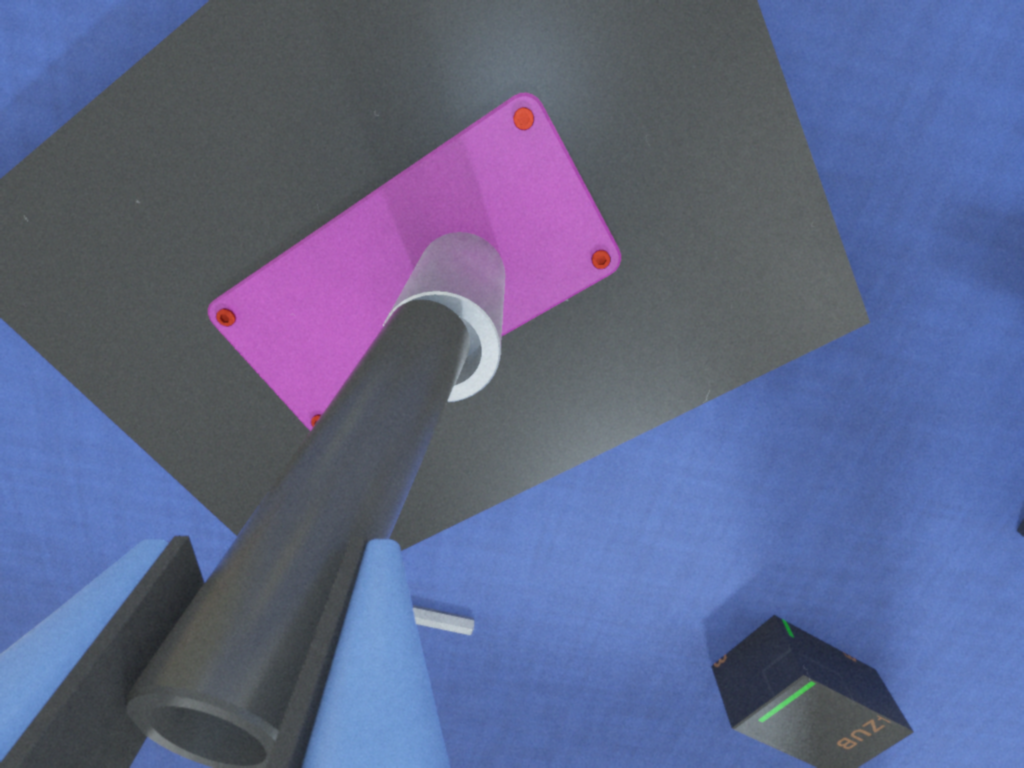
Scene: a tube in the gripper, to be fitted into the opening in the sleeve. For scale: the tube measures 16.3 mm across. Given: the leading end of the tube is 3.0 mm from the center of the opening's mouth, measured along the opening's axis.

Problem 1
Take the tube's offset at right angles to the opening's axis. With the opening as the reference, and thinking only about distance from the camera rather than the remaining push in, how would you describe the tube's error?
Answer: Closer to the camera than the target
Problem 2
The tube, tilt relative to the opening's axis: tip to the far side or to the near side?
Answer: Near side
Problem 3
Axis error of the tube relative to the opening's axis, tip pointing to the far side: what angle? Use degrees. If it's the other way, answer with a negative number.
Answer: -11
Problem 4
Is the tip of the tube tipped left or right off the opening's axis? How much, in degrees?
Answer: Right, 6°
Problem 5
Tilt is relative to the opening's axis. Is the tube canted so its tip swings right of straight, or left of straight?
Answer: Right
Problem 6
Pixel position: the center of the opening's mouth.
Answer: [440, 350]
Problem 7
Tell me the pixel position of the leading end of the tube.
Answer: [428, 337]
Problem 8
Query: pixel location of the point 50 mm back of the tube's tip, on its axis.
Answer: [313, 545]
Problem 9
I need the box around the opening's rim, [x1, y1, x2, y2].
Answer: [398, 310, 481, 387]
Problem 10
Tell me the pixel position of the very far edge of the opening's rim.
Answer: [428, 385]
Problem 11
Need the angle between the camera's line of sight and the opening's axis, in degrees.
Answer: 25°
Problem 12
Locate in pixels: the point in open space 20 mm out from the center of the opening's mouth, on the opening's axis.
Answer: [426, 398]
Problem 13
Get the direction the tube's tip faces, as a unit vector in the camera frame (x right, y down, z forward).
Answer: [0.16, -0.58, 0.80]
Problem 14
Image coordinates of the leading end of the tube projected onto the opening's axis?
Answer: [438, 356]
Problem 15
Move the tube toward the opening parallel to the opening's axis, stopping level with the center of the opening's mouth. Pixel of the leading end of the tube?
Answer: [430, 331]
